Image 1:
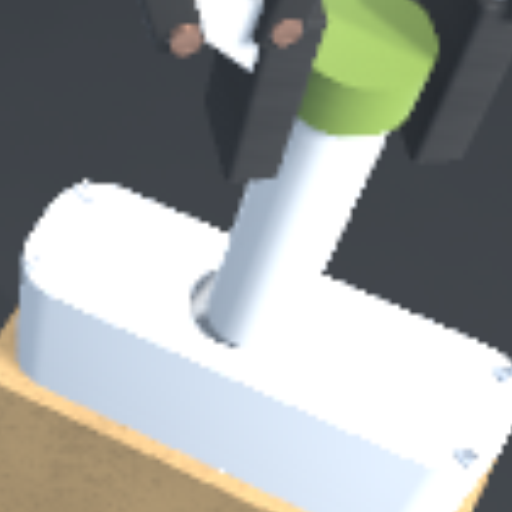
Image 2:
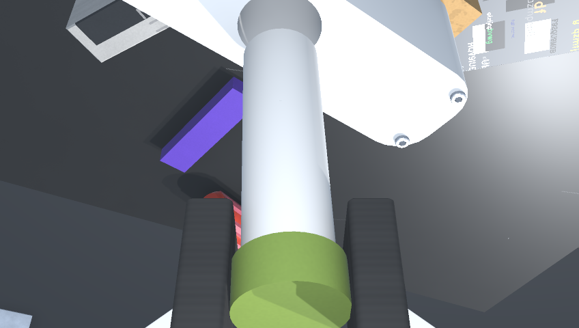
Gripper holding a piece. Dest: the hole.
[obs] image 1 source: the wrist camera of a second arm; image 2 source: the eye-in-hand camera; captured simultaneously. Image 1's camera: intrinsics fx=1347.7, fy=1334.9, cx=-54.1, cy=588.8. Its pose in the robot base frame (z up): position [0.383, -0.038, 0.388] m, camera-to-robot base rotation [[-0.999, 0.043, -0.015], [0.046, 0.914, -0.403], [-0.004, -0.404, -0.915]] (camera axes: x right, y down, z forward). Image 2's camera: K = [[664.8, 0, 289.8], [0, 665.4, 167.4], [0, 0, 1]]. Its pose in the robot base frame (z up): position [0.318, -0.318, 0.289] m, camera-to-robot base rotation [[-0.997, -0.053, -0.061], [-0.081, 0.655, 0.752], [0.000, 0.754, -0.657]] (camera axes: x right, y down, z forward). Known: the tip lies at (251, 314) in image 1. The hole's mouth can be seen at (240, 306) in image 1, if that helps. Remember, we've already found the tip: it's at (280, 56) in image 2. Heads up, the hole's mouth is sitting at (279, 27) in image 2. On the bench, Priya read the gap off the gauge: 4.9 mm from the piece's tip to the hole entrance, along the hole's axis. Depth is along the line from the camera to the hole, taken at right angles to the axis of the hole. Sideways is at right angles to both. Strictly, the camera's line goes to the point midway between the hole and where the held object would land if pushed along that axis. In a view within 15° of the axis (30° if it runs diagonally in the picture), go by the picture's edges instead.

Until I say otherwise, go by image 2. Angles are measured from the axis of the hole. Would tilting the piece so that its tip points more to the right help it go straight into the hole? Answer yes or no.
yes
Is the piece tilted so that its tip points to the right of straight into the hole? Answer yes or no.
no
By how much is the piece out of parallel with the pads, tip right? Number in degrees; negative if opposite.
-2
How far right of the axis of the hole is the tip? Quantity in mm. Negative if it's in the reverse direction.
0
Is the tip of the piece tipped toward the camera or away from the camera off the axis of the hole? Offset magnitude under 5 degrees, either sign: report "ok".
ok
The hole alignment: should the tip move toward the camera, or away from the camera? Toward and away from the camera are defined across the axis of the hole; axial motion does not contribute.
toward
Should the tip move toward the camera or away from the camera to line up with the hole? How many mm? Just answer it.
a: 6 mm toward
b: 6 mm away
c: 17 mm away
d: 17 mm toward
a
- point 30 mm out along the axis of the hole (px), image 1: (270, 215)
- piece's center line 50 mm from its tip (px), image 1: (319, 148)
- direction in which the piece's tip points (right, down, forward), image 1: [-0.03, 0.41, 0.91]
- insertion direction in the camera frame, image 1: [0.00, 0.40, 0.91]
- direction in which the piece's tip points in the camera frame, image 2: [-0.04, -0.75, 0.65]
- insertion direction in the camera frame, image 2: [0.00, -0.75, 0.66]
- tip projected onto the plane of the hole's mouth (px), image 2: (280, 44)
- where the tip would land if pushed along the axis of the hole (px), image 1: (246, 327)
